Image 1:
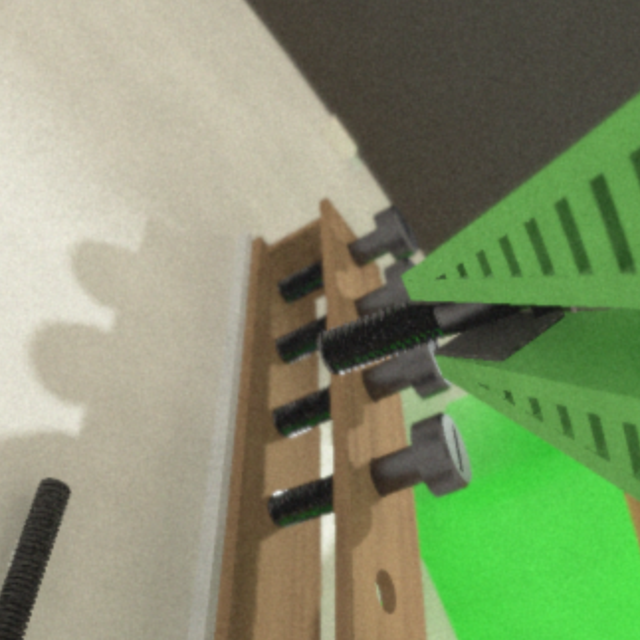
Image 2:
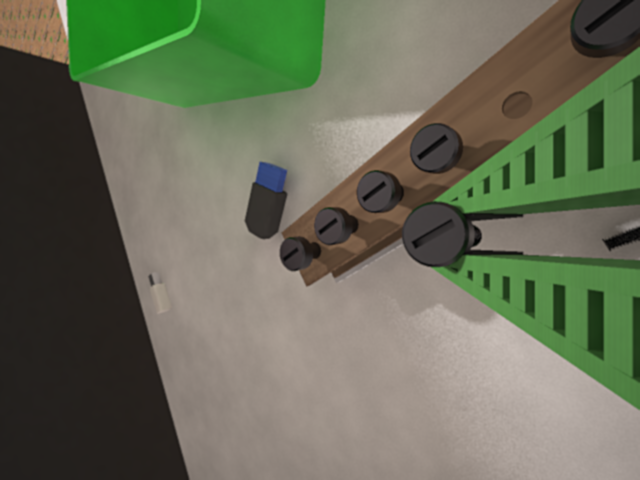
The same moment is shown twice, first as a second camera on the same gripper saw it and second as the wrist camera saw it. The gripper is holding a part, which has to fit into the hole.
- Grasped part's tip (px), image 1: (328, 354)
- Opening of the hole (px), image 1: (386, 591)
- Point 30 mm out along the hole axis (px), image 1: (554, 540)
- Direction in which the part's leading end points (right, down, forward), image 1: [-0.80, 0.33, 0.50]
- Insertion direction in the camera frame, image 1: [-0.78, 0.42, 0.47]
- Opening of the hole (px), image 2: (516, 105)
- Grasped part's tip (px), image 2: (469, 236)
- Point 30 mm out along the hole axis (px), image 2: (499, 74)
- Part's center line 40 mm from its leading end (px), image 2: (433, 234)
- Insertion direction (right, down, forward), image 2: [0.61, -0.08, 0.79]
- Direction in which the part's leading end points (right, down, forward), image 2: [0.58, 0.00, 0.82]
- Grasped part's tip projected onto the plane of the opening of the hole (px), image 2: (473, 234)
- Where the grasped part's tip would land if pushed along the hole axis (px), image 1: (298, 367)

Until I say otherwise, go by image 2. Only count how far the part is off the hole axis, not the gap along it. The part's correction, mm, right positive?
10.5 mm

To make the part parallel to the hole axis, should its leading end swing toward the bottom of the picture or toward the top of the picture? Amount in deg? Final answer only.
Up, 4.9°

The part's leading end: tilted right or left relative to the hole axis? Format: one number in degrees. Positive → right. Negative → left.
-2.2

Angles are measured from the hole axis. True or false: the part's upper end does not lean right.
false

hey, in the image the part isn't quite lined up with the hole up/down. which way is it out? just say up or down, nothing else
down

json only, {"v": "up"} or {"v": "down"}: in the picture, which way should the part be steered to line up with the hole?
{"v": "up"}
